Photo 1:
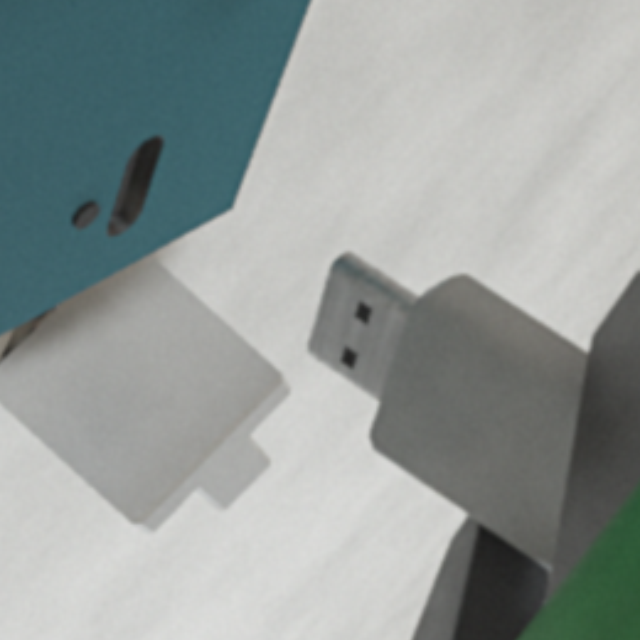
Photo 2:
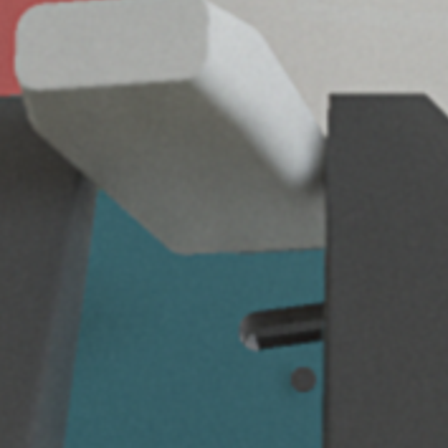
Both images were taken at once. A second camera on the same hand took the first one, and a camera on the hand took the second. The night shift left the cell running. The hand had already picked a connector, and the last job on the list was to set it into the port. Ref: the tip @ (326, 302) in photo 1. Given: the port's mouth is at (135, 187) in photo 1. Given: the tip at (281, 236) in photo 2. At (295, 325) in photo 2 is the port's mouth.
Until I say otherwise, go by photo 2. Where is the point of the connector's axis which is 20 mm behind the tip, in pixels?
(207, 151)

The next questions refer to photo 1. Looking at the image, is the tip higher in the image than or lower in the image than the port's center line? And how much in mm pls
higher, 2.8 mm

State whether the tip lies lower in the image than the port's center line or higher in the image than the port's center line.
higher

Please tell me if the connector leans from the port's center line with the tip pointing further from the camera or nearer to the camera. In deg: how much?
further, 7°

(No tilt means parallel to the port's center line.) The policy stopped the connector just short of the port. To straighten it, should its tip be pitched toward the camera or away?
Its tip should be pitched toward the camera.

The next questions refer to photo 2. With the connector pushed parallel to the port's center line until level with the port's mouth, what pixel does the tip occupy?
(288, 281)

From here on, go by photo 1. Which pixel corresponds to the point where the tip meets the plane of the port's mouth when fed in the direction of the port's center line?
(175, 165)

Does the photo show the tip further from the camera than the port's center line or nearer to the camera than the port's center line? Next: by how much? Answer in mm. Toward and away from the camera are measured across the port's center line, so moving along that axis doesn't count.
further, 2.3 mm

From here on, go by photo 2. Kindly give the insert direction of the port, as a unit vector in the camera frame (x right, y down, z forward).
[0.00, 0.27, 0.96]

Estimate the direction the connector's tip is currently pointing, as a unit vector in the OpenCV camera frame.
[0.18, 0.26, 0.95]

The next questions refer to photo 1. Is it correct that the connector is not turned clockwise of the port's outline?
No

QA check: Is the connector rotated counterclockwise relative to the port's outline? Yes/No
No

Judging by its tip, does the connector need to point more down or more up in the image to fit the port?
up
